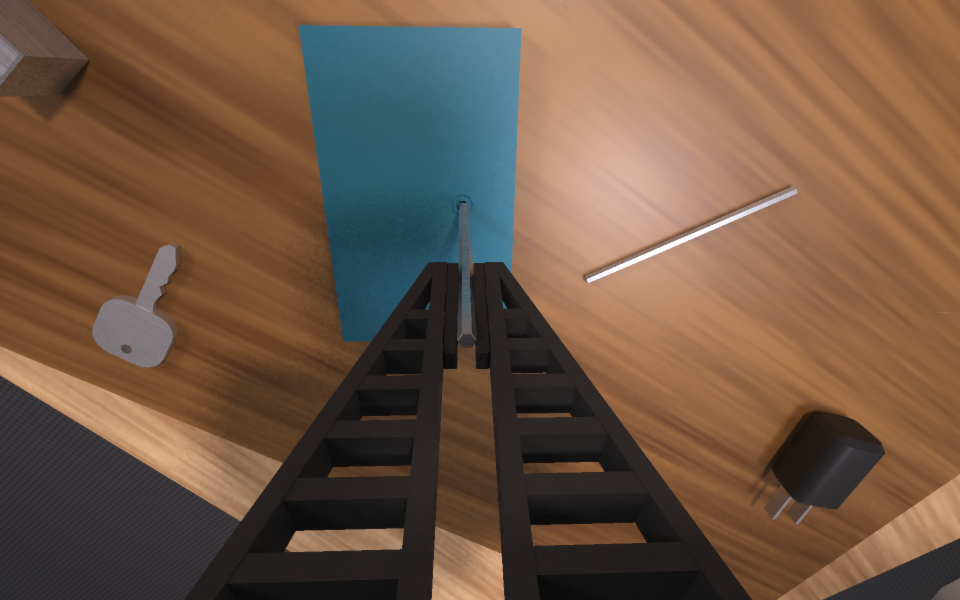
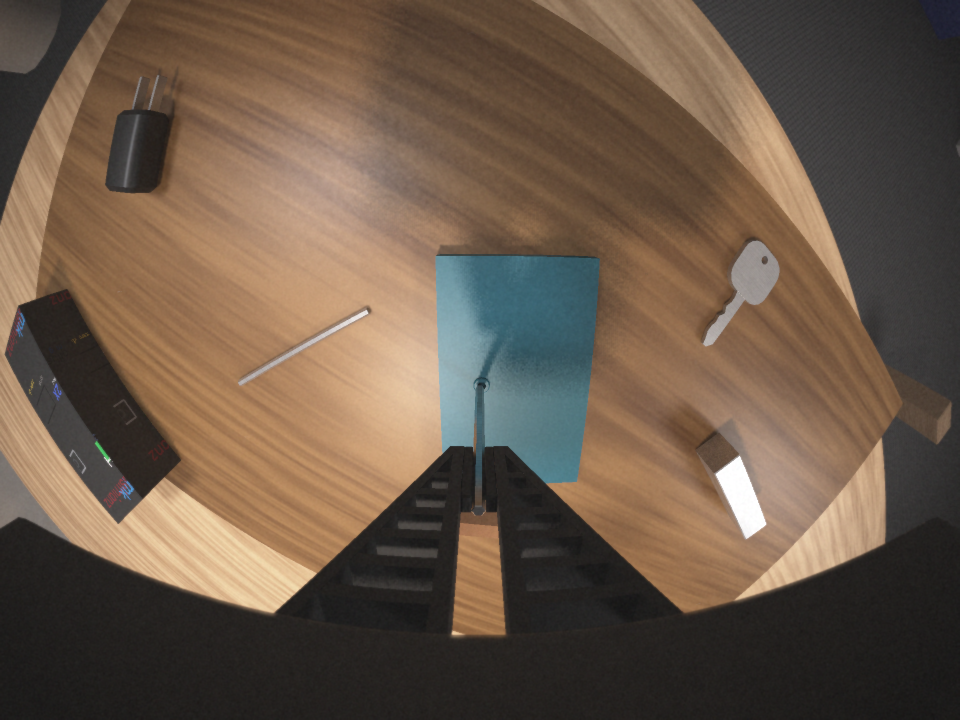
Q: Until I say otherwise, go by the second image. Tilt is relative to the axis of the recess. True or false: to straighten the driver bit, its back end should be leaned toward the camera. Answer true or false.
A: false

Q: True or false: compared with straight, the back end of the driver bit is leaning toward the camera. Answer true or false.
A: true

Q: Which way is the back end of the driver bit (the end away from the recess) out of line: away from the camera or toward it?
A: Toward it

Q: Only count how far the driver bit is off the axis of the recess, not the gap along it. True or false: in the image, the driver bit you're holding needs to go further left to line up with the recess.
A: False
